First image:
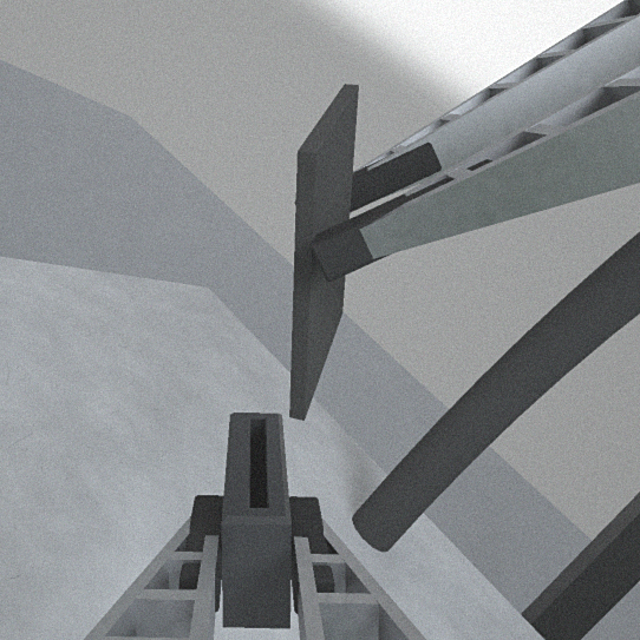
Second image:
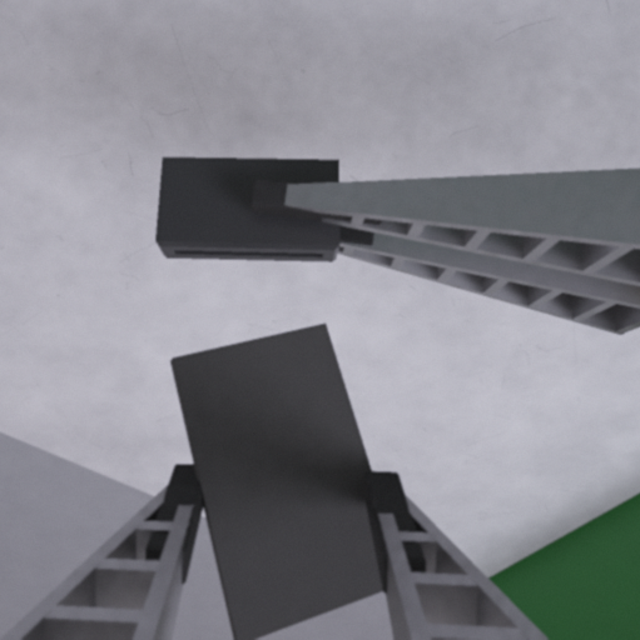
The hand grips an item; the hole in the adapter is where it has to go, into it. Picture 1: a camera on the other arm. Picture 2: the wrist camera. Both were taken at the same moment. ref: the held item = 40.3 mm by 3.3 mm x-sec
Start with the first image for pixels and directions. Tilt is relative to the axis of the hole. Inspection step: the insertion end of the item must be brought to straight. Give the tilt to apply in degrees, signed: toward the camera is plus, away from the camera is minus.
17.3°
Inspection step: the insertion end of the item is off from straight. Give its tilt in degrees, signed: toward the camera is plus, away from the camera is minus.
-17.3°
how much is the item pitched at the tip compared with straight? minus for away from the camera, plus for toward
-17.3°
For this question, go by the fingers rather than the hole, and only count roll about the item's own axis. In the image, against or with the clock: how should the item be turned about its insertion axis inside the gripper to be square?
against the clock
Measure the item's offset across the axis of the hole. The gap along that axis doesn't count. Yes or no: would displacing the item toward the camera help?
No
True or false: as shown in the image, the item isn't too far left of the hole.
True
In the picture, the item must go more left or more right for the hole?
More left
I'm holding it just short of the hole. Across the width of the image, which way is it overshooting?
To the right.
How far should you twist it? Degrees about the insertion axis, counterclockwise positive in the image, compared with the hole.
+17.7
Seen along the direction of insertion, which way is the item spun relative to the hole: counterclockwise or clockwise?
It's spun clockwise.
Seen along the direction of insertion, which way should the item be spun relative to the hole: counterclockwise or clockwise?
It should be spun counterclockwise.
